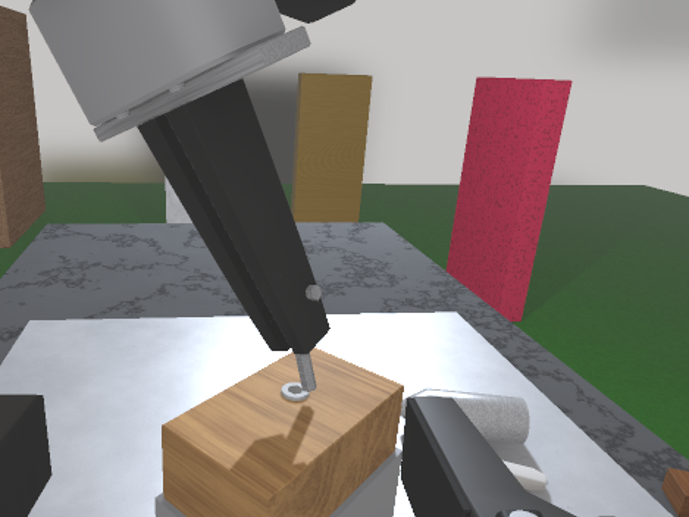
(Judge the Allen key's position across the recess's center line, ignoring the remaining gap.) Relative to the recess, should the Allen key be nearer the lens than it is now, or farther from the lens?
Farther
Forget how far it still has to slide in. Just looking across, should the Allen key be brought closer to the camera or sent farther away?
farther away
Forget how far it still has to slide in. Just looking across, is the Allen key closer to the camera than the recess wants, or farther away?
closer
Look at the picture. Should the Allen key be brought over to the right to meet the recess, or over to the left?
left
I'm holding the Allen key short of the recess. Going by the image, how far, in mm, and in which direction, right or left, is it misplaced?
6.0 mm, right
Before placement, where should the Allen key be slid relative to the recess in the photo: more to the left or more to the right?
It should be slid more to the left.
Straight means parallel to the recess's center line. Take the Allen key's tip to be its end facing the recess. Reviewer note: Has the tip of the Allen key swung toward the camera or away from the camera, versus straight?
The tip has swung 11° toward the camera.
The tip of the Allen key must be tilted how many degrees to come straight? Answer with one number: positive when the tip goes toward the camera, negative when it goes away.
-11°
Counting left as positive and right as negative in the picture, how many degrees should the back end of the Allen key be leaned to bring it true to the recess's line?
-15°
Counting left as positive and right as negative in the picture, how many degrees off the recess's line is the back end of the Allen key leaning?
15°
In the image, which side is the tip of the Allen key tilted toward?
Right
